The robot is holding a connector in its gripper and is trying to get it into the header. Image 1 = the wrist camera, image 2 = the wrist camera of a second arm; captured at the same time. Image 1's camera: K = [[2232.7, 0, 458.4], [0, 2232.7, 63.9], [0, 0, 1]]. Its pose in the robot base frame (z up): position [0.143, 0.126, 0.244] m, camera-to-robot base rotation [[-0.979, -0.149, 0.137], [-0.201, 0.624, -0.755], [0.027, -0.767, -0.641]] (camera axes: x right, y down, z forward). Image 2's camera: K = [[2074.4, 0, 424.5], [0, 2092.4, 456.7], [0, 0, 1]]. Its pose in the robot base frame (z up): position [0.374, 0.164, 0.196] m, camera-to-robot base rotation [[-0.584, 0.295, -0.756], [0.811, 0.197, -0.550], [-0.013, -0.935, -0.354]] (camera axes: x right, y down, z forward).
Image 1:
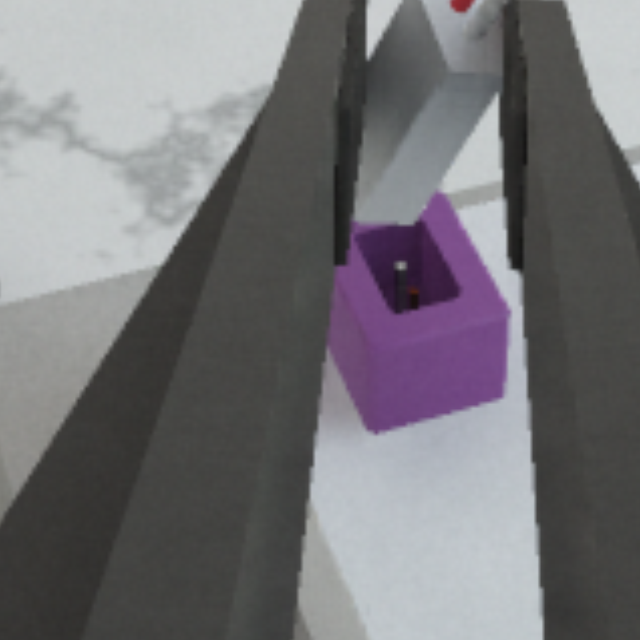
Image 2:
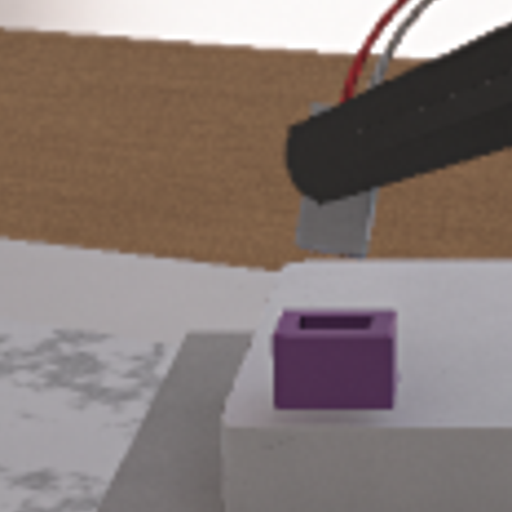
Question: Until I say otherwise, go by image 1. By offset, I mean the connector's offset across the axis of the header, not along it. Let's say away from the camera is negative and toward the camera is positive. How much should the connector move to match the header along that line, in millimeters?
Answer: -1.1 mm

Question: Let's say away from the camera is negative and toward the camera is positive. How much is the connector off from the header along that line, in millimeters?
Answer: +1.1 mm

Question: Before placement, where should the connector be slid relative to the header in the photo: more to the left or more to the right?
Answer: It should be slid more to the right.

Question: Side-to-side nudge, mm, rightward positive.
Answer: 3.2 mm

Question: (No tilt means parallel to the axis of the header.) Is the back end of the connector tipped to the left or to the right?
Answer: right

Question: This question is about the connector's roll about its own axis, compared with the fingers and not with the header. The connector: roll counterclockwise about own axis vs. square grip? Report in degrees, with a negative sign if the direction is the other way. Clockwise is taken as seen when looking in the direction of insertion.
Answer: 19

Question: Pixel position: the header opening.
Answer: (407, 265)

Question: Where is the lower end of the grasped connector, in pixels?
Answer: (368, 180)

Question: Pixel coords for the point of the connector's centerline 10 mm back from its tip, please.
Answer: (420, 94)

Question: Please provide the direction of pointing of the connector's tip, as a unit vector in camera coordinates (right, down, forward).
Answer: [-0.41, 0.68, 0.61]

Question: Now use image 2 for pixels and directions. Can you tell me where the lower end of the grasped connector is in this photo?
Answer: (330, 252)

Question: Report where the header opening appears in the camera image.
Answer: (335, 322)

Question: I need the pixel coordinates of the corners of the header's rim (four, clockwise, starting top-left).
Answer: (301, 315), (373, 315), (370, 329), (296, 329)

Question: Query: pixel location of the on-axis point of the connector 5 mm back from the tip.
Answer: (337, 213)

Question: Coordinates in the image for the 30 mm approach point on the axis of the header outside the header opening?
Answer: (328, 92)

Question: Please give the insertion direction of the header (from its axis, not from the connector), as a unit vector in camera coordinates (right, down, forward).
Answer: [0.01, 0.94, 0.35]

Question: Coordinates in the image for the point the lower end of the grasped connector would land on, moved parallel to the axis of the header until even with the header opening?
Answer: (332, 329)

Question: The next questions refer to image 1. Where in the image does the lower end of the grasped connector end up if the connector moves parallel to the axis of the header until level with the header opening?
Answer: (368, 274)

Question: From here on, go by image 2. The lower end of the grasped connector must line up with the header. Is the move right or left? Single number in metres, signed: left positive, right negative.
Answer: -0.0004

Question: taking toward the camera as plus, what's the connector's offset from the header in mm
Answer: +3.3 mm
